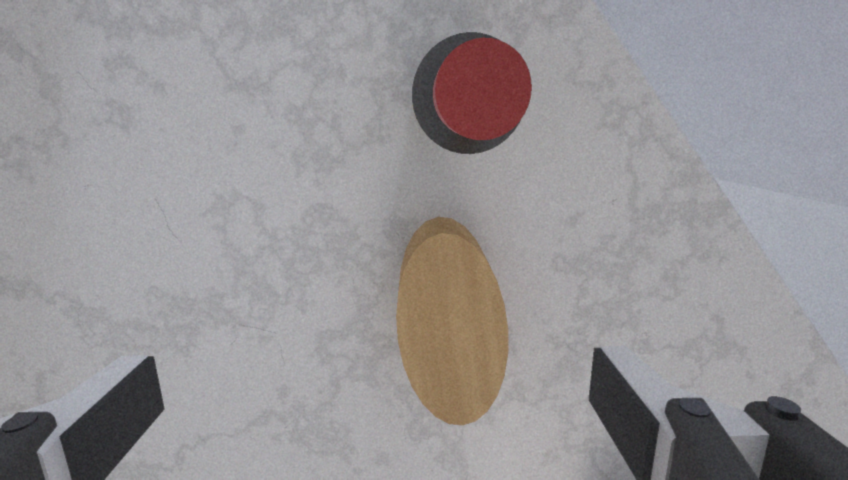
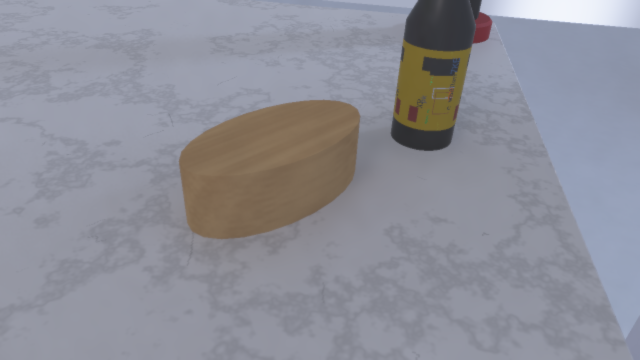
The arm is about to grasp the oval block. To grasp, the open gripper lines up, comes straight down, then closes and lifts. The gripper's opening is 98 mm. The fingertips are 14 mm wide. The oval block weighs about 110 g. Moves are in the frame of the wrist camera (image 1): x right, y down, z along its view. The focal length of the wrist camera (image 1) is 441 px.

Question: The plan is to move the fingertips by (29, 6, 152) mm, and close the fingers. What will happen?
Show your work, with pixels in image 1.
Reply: Open fingertips: (370, 307) and (541, 304)
Their height above the table: 13 mm
Way in: clear.
The fingers overlap it by 23 mm from their tips.
Width at the pads: 58 mm
Once gripped, the pads press on it head-on.
Weight: about 110 g
Center of mass: (450, 320), 6 mm horizontally from the middle of where it's gripped
The pads can hold that.
Answer: It's held firmly, and lifts cleanly.

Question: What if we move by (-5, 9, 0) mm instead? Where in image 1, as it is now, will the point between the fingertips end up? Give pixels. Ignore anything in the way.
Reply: (352, 419)

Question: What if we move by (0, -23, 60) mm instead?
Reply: (394, 263)

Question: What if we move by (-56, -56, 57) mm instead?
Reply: (235, 171)
